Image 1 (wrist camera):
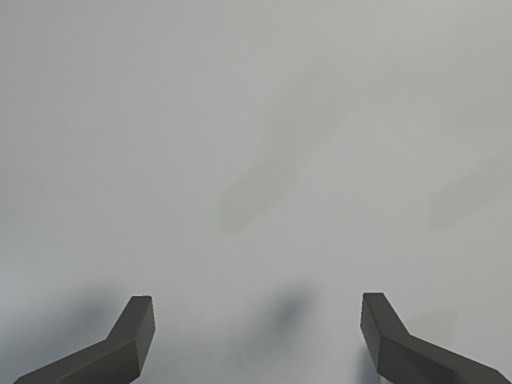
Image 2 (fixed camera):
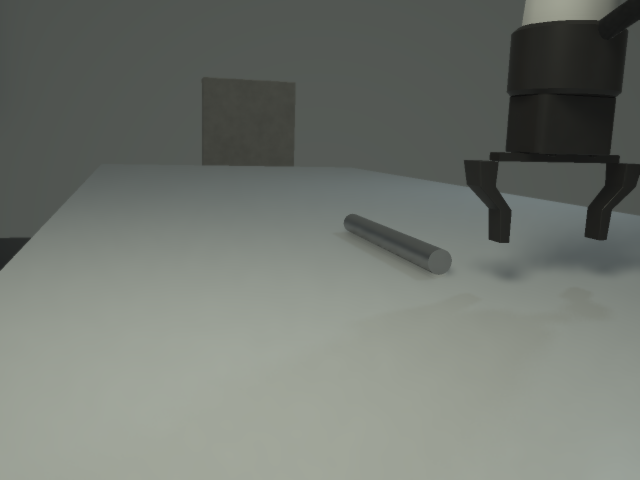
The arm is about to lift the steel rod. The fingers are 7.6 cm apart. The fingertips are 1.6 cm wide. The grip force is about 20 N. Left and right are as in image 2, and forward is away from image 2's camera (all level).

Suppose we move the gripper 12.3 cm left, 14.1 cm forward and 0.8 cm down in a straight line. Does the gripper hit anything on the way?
No.
